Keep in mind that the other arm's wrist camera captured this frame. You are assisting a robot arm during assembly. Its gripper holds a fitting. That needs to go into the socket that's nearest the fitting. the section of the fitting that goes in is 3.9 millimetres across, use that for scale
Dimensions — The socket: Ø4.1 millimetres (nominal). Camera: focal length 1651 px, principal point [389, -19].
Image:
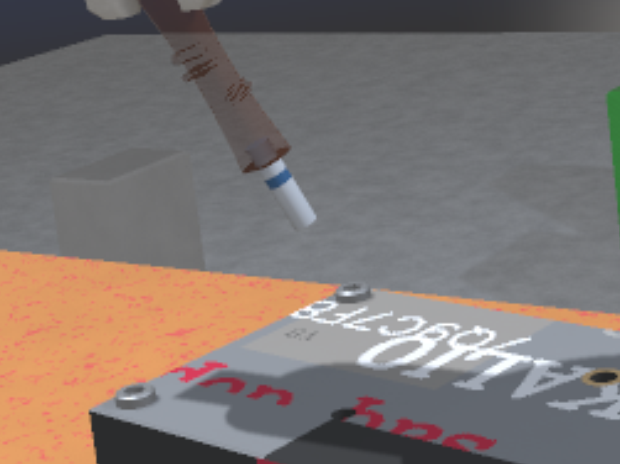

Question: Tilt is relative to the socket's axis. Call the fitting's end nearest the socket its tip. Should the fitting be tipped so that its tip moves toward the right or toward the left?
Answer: Its tip should move toward the left.

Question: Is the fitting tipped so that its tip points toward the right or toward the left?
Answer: Its tip points toward the right.

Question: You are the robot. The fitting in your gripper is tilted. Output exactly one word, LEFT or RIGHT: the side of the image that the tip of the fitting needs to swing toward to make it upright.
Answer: LEFT

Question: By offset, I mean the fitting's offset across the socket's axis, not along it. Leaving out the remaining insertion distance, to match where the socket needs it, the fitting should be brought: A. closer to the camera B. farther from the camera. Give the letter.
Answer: A

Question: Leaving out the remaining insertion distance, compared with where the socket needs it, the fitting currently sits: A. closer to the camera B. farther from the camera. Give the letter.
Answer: B

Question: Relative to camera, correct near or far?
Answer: Near

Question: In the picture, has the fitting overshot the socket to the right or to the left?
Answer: It has overshot to the left.
